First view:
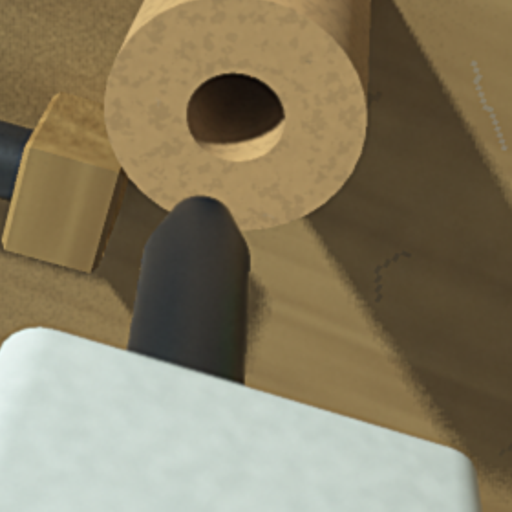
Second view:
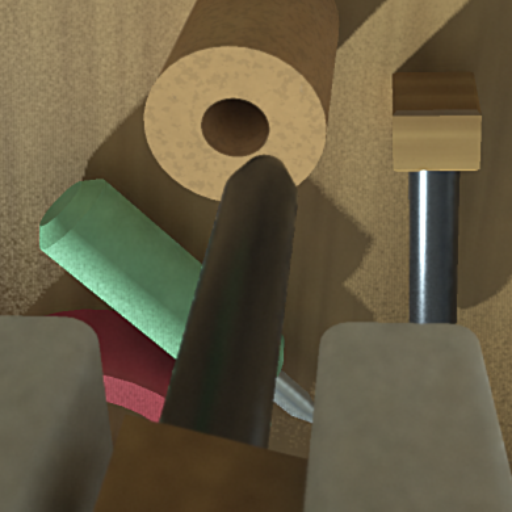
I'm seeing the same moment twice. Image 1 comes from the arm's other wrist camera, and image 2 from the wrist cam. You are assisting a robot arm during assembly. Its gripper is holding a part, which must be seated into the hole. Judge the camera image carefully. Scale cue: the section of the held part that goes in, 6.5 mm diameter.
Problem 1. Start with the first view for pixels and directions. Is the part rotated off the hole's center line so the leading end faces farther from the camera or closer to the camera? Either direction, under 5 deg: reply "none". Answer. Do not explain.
none
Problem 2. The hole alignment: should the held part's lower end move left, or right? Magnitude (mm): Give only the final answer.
right, 1 mm
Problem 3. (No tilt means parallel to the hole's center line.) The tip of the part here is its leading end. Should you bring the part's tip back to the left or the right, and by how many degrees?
The right, 4.9°
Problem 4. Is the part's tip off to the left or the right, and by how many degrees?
The left, 4.9°
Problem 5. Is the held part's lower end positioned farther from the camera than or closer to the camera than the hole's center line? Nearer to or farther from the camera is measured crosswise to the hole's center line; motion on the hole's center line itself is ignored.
farther
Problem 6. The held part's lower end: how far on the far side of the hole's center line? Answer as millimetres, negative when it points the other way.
+4
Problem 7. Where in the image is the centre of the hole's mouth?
(235, 117)
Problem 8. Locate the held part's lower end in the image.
(200, 222)
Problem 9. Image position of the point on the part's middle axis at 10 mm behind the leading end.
(189, 326)
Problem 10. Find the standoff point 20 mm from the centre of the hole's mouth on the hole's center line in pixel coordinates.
(193, 290)
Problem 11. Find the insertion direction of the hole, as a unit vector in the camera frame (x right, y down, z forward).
[0.00, -0.40, 0.92]
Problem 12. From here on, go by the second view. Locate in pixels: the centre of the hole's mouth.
(235, 127)
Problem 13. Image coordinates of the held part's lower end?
(265, 174)
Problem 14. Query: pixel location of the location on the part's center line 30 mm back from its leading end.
(213, 433)
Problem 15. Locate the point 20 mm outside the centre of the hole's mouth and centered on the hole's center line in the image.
(193, 265)
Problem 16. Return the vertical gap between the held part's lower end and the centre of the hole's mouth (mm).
7 mm
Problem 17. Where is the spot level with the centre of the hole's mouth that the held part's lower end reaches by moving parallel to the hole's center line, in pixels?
(274, 130)
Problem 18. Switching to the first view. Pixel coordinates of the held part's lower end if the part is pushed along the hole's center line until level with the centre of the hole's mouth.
(215, 163)
